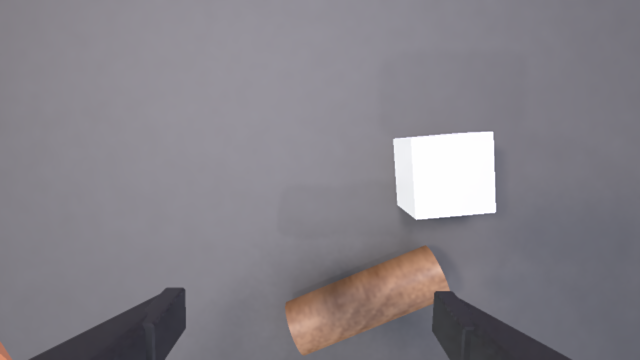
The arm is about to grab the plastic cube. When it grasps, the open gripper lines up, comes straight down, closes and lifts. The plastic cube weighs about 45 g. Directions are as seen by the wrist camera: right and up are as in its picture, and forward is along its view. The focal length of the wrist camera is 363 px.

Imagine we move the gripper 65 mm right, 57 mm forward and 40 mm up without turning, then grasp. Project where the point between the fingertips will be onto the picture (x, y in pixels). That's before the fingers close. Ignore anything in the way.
(451, 180)

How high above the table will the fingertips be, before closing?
31 mm

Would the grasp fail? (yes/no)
no

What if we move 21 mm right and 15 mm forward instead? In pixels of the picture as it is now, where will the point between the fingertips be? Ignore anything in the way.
(370, 294)

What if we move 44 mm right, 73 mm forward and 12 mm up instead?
(400, 235)
